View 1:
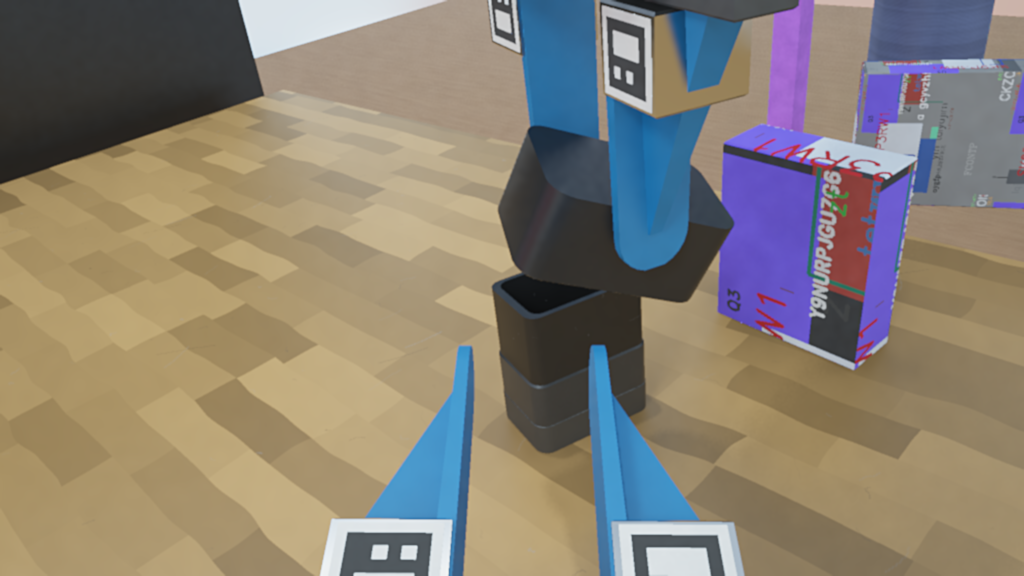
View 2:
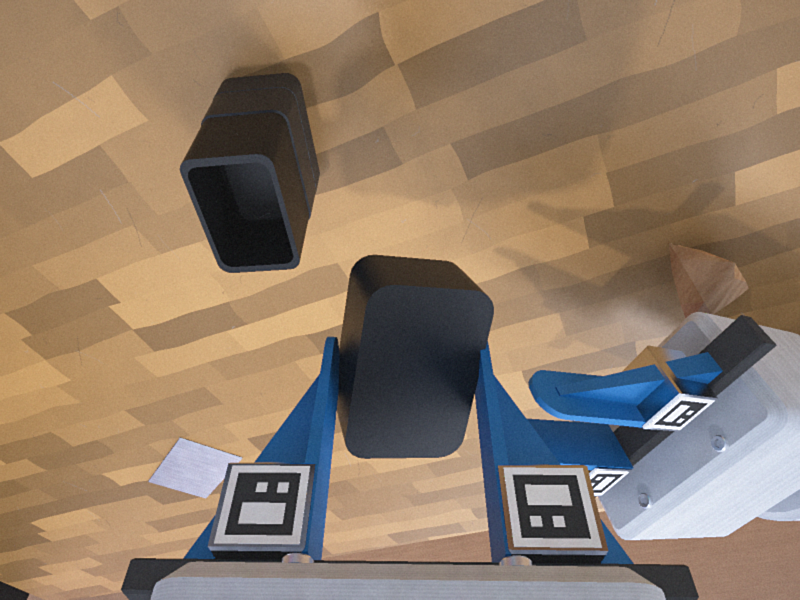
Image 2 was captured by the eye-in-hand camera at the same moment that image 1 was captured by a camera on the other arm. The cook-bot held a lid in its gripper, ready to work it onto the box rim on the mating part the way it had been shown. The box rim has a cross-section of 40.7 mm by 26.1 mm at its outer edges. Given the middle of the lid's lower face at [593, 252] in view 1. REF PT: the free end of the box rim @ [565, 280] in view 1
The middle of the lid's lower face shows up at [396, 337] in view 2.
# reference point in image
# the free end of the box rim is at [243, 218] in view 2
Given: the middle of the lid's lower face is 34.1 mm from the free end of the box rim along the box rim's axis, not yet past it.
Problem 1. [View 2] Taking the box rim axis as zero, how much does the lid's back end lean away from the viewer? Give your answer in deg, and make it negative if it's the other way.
-24
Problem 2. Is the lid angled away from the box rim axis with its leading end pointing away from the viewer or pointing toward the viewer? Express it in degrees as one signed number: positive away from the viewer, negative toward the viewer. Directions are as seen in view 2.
24
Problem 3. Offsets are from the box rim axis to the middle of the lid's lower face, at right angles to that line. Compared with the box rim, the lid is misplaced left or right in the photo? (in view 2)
Right
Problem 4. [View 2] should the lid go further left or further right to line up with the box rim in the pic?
further left
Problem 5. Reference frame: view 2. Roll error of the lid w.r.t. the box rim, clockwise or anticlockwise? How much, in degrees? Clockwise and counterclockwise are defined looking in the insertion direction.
17° clockwise
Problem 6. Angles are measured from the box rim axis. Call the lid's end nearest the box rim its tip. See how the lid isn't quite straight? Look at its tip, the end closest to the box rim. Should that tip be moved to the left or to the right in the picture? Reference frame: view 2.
Right
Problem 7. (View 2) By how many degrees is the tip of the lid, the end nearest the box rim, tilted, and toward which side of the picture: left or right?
10° to the left
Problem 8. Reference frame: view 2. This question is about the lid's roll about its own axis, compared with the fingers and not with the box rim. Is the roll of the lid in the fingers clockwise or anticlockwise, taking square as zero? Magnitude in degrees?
10° clockwise
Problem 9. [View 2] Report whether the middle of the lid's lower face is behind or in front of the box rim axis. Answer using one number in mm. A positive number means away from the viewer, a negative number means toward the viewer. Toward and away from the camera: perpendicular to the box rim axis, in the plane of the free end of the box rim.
2.8
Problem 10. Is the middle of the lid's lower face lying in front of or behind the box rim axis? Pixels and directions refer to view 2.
Behind
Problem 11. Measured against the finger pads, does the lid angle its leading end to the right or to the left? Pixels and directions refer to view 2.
Left
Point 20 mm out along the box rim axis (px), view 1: [561, 221]
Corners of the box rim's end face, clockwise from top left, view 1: [487, 284], [597, 244], [646, 276], [529, 322]
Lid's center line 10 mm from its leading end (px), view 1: [610, 216]
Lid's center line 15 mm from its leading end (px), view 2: [411, 365]
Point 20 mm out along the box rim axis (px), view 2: [228, 263]
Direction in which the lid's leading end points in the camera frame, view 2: [-0.23, -0.37, 0.90]
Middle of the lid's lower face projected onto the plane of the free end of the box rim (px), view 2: [398, 254]
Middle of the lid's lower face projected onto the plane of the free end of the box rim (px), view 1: [600, 370]
